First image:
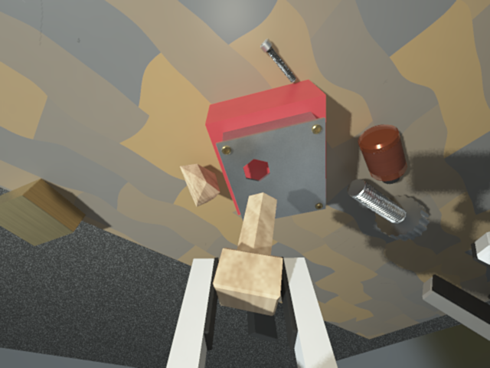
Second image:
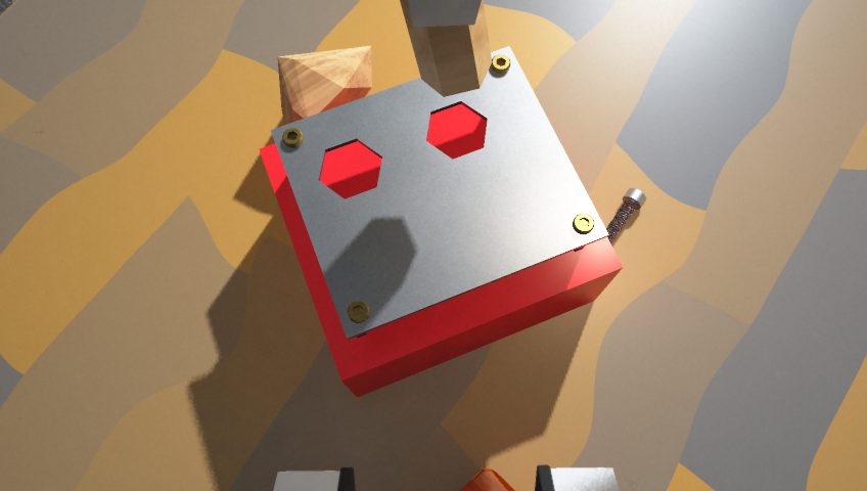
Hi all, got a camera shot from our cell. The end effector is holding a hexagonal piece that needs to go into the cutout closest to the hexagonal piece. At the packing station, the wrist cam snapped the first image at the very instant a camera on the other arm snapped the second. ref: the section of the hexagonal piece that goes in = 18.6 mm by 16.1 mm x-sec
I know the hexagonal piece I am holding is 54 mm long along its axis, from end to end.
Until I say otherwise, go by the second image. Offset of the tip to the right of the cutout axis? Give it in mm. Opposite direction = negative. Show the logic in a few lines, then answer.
Tip at [456, 70], cutout at [457, 129]
Gap along the axis ≈ 31.8 mm
Pushed straight in, it lands at [453, 132]
Its miss has a component of 2.9 px to the left
Scale that way ≈ 3.32 px/mm
Offset = 2.9 / 3.32 = 0.9 mm
Final answer: -0.9
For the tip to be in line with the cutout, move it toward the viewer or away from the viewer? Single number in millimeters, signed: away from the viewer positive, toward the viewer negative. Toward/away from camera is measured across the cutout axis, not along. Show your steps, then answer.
The second image: tip at [456, 70], cutout at [457, 129]
The first image: tip at [262, 203], cutout at [256, 170]
Let g be the gap along the axis, d the offset away from the second image's camera, and s the offset to the right in the second image
s ≈ -0.9 mm
In the second image it looks 14.9 mm out along the axis: 0.49 g + 0.87 d = 14.9
In the first image it looks 19.3 mm out along the axis: 0.58 g - 0.29 d - 0.76 s = 19.3
Solving: g = 31.7 mm, d = -0.7 mm
Final answer: 0.7
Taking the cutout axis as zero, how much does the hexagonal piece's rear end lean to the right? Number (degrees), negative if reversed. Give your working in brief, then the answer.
Tip at [456, 70]
10 mm back along its center line: [450, 40]
If it were straight, that would be at [457, 46]
The difference has a component of 7.7 px to the left
At about 4.12 px/mm, that's 7.7 / 4.12 = 1.9 mm
Its rear end leans asin(1.9 / 10) = 11° that way, so its tip points to the right
Final answer: -11
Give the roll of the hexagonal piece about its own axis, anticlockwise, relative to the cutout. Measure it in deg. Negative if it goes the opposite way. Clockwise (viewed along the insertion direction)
-13
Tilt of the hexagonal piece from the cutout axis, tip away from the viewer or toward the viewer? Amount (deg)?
11° toward
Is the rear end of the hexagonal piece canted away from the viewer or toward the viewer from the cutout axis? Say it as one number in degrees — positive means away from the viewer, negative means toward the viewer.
11
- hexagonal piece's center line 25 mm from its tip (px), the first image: [256, 240]
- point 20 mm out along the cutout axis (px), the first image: [259, 188]
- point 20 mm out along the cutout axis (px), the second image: [458, 93]
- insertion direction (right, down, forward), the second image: [0.01, 0.33, 0.94]
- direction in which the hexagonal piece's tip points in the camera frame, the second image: [0.18, 0.51, 0.84]
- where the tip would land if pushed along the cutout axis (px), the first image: [257, 171]
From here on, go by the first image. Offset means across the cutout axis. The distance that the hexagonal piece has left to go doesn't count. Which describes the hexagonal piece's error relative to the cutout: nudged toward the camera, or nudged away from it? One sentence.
It's nudged away from the camera.
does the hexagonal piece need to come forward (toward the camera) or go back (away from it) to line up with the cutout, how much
forward, 1.1 mm
